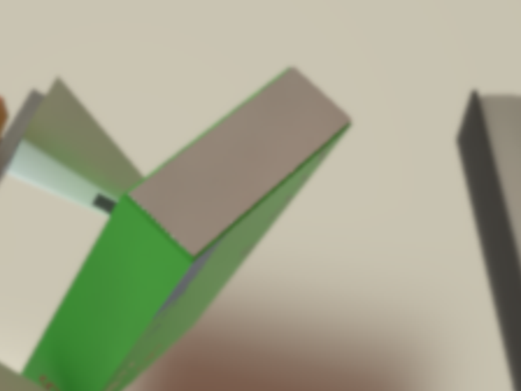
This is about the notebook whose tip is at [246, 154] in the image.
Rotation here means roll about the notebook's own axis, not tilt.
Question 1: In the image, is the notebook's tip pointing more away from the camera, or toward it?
toward
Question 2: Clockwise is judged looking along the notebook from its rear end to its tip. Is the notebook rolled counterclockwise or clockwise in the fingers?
counterclockwise
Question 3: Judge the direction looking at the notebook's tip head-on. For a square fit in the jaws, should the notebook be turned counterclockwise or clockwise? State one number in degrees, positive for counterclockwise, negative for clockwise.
+21
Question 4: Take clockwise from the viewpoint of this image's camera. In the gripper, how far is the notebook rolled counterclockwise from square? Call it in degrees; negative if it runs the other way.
-21
